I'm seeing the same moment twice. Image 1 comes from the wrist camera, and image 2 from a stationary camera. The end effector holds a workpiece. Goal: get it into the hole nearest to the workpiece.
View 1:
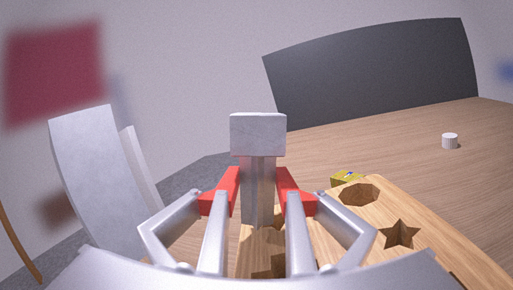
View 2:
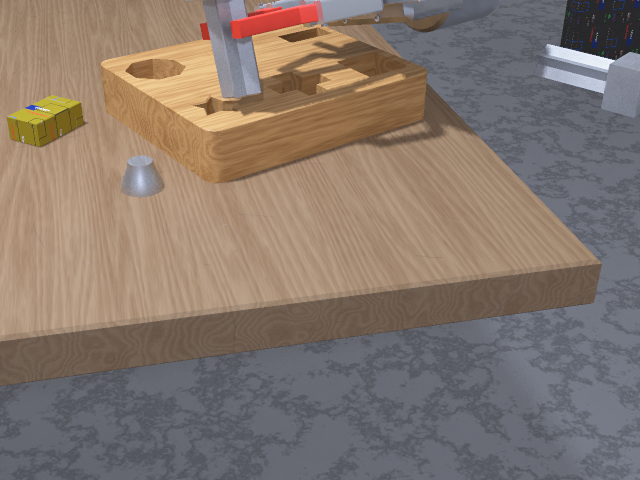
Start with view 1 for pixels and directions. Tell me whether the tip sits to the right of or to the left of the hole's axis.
left
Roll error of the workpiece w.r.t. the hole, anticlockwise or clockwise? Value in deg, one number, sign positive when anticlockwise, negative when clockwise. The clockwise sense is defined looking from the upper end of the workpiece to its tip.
1
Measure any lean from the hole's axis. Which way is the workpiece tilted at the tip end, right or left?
Left
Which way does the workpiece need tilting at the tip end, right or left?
Right
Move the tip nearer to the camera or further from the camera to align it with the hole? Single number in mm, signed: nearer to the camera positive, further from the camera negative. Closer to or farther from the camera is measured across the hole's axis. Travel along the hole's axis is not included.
-7.6
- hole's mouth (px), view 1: [277, 219]
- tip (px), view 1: [257, 222]
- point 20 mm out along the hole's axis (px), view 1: [271, 201]
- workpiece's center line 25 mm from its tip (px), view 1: [257, 196]
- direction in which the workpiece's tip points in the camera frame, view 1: [-0.01, 0.98, 0.19]
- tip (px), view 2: [244, 95]
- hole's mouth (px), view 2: [217, 104]
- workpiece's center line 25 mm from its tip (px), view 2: [236, 55]
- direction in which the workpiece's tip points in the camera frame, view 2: [0.17, 0.94, 0.31]
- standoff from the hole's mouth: 9.2 mm
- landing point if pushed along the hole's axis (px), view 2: [244, 109]
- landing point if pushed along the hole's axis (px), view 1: [260, 230]
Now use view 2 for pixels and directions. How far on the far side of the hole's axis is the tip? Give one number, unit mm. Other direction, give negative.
-8.1
